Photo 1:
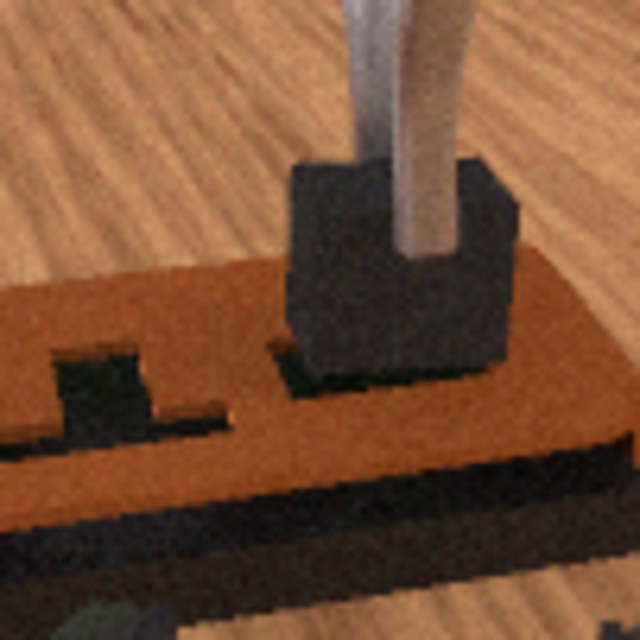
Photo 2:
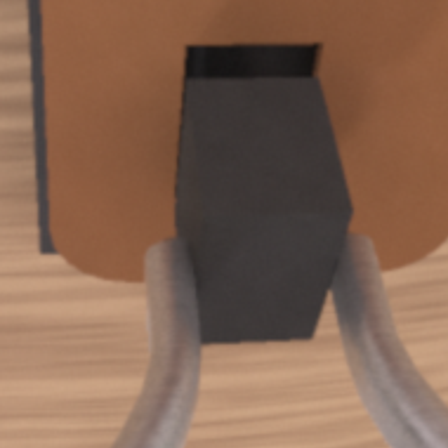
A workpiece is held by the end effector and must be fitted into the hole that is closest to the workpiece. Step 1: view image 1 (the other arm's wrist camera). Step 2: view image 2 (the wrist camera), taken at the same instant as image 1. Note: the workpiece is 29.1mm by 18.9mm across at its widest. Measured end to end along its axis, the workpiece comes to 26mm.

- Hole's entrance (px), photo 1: [377, 357]
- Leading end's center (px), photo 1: [393, 344]
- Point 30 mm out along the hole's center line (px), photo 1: [372, 168]
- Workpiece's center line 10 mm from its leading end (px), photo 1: [397, 282]
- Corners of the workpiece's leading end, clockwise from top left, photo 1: [290, 323], [467, 314], [500, 364], [314, 376]
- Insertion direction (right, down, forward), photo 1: [0.00, 0.88, 0.48]
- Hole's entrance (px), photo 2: [245, 125]
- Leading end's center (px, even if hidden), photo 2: [242, 147]
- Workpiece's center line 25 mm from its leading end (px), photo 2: [263, 283]
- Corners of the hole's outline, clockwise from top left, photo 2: [185, 44], [323, 42], [296, 194], [174, 197]
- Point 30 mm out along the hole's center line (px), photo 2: [274, 278]
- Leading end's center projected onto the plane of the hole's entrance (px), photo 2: [240, 137]
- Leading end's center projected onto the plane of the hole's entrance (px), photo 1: [394, 357]
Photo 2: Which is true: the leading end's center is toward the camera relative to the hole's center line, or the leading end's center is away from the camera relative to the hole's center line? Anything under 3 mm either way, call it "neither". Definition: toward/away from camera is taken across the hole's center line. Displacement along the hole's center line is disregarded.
neither
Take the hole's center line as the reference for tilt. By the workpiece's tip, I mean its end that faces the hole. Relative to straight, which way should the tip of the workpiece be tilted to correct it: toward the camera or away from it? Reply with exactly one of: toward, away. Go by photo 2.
away
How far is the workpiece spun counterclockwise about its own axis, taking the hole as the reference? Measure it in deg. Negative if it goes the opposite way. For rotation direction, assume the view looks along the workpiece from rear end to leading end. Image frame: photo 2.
0
